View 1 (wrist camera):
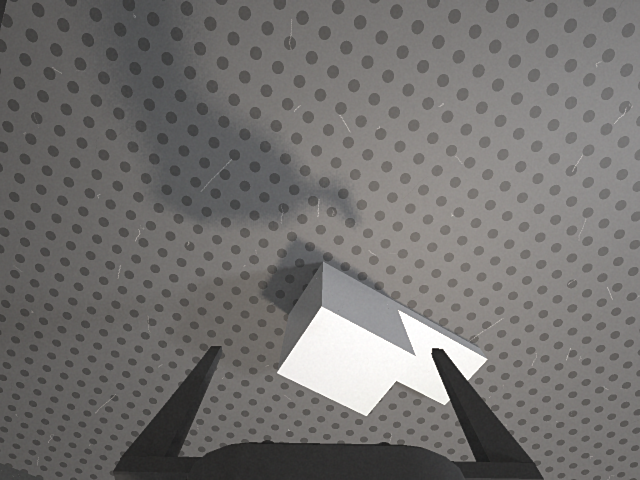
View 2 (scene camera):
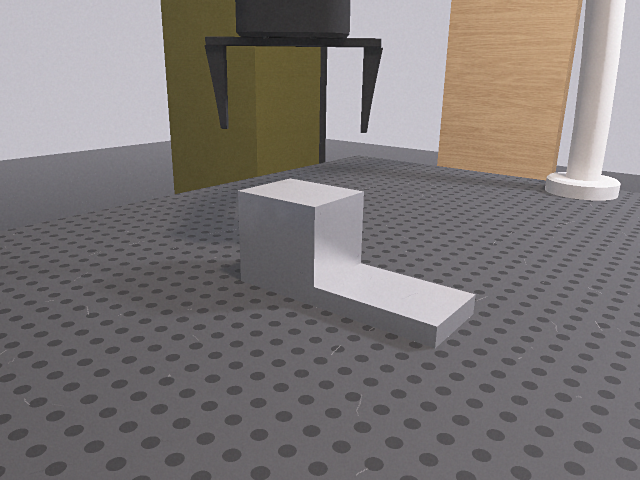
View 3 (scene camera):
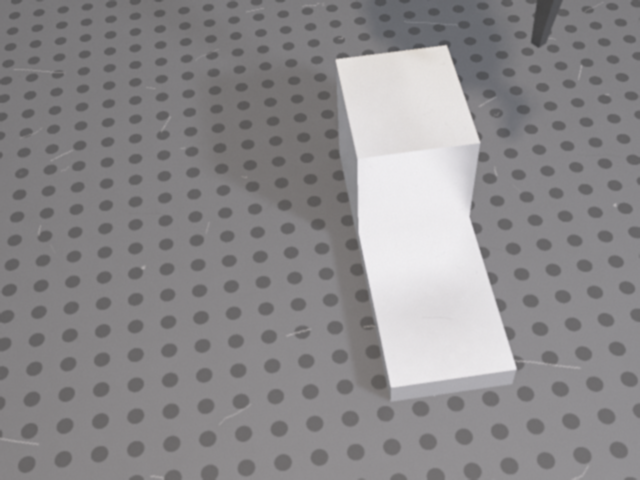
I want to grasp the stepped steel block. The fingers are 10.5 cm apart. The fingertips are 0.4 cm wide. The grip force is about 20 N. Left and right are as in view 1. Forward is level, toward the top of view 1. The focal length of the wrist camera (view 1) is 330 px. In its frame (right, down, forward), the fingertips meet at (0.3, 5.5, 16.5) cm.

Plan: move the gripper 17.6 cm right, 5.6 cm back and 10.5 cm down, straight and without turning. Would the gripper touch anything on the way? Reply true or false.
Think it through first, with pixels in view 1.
Path of the gripper's tip: (326, 350) to (533, 328)
Height above the table: 10.9 cm to 0.4 cm
After 7.8 cm, a finger hits the stepped steel block at (338, 340).
Answer: true
